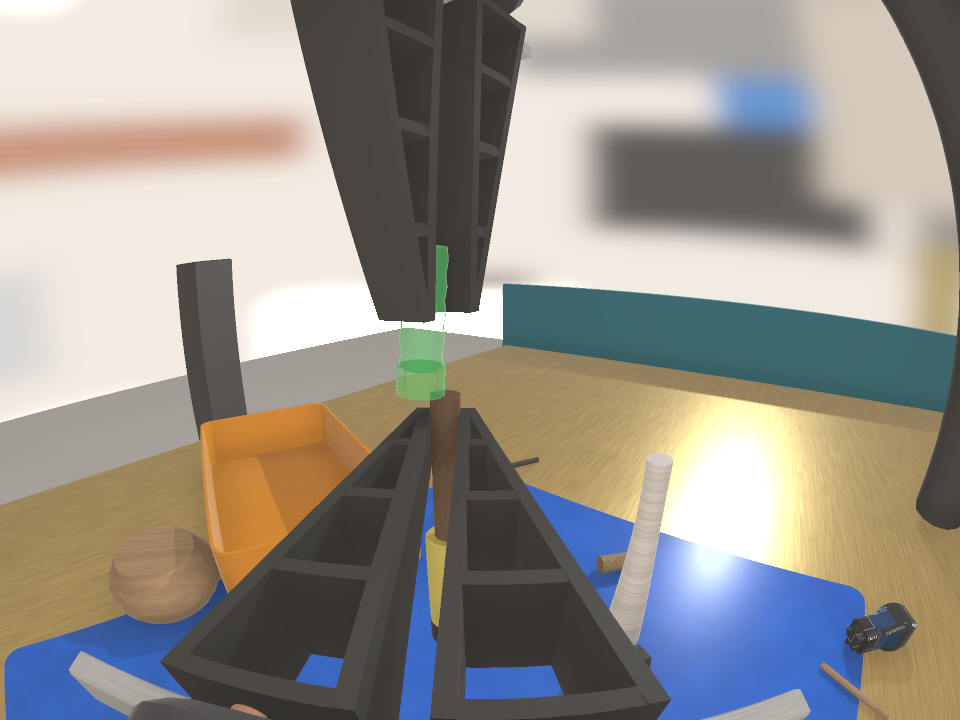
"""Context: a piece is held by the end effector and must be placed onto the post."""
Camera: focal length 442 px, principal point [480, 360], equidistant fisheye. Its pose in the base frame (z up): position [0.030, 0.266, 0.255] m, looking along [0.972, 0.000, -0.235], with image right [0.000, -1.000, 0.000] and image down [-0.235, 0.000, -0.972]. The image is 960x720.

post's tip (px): [445, 393]
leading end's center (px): [420, 394]
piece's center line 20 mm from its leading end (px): [422, 330]
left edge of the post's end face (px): [429, 393]
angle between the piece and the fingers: 6 deg
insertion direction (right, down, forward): [0.00, 0.99, 0.17]
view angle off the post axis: 76 deg
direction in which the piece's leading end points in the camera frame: [-0.06, 0.98, 0.20]

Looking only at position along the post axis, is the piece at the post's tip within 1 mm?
yes
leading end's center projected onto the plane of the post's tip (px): [420, 396]

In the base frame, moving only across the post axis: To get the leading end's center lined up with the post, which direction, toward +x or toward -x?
+x

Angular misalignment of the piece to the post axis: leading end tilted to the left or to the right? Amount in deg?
left, 3 deg

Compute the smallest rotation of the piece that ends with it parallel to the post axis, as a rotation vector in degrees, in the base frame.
[-3, 2, 0]

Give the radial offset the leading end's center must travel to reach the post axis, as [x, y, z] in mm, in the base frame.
[3.5, -7.3, -0.2]

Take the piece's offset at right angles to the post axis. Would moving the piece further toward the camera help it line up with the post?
No

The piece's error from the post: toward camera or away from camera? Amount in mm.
Toward camera, 2.7 mm.
